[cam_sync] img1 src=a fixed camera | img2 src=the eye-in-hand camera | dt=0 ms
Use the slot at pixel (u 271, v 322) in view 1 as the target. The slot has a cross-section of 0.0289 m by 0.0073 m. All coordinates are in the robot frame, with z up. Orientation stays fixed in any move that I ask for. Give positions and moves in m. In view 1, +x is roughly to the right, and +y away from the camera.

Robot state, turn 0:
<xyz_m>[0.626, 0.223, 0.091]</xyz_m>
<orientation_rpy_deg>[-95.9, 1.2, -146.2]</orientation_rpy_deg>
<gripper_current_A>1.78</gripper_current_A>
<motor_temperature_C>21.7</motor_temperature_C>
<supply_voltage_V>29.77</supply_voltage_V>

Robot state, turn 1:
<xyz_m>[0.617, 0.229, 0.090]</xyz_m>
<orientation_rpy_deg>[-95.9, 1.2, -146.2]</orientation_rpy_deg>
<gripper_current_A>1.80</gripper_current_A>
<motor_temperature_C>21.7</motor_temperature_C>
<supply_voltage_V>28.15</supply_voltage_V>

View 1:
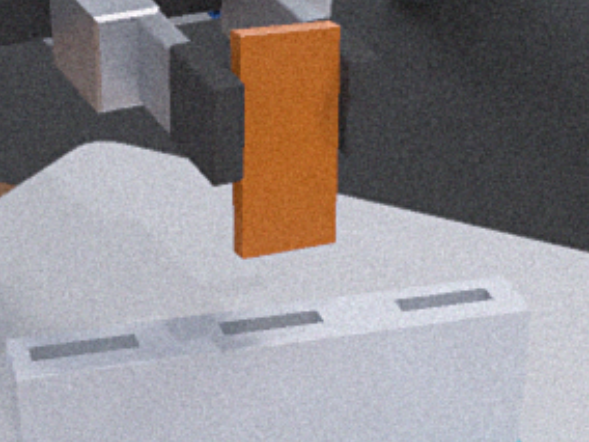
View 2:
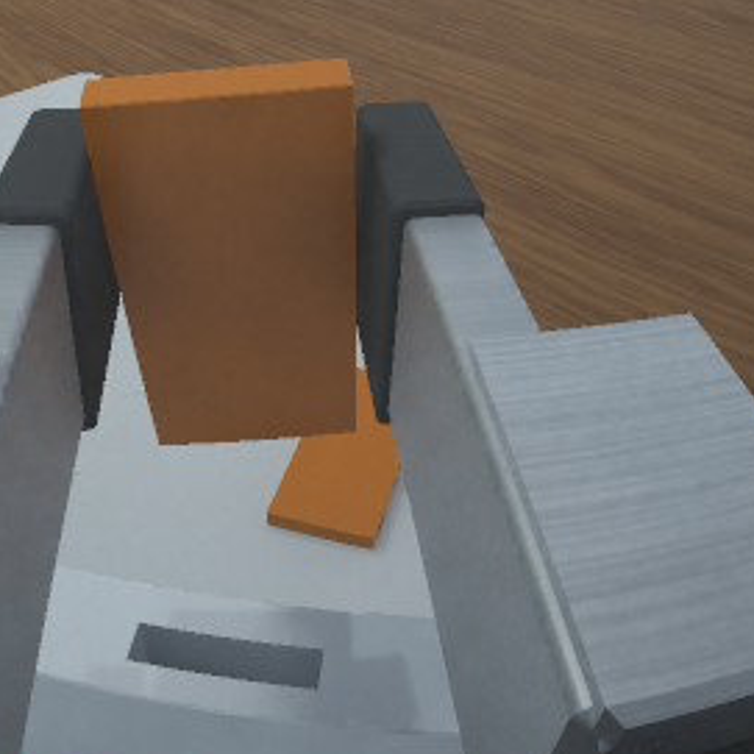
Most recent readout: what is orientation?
[-95.9, 1.2, -146.2]

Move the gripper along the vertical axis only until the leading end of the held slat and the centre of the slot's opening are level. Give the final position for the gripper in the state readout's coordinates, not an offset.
[0.617, 0.229, 0.056]
